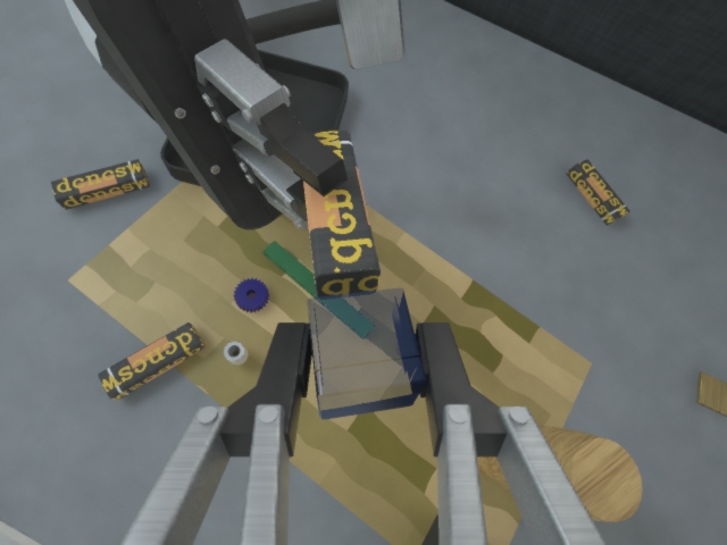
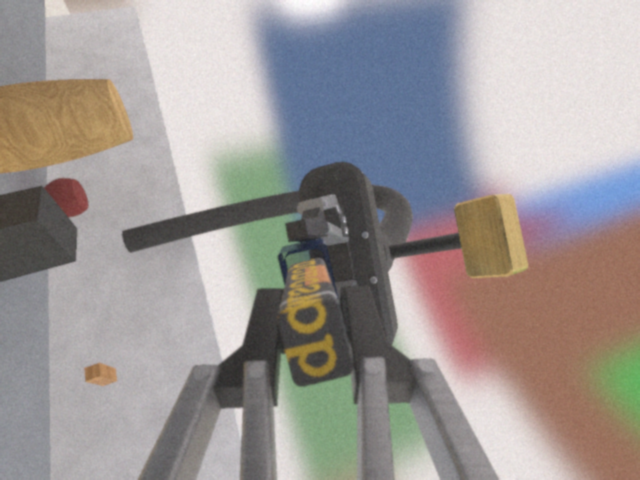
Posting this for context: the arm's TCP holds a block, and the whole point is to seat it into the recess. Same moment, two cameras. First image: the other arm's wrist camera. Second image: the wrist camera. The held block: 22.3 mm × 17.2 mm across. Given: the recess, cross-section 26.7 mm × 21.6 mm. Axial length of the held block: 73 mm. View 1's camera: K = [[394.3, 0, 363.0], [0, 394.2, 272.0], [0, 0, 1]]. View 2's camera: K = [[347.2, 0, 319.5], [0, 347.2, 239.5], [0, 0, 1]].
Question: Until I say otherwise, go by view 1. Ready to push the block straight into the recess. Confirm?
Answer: Yes. It's lined up and straight, so push it straight in.
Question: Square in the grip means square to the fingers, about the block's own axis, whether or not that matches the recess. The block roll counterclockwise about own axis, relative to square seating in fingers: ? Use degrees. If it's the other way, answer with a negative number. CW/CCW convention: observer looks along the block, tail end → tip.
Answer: +12
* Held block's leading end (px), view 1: (347, 285)
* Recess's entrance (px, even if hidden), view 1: (354, 312)
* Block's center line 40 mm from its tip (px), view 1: (333, 200)
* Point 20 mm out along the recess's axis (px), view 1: (346, 263)
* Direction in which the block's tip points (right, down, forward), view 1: [0.16, 0.83, -0.53]
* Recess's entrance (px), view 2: (308, 277)
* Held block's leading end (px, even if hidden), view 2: (310, 283)
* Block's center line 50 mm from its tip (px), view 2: (313, 317)
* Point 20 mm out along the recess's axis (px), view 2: (308, 286)
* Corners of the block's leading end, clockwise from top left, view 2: (288, 265), (322, 257), (332, 300), (299, 308)
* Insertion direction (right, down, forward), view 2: [-0.04, -0.10, 0.99]
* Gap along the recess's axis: 10.1 mm
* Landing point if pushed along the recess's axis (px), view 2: (310, 278)
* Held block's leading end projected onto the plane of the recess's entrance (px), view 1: (352, 311)
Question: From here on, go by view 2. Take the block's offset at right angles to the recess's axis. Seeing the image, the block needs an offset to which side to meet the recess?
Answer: The left
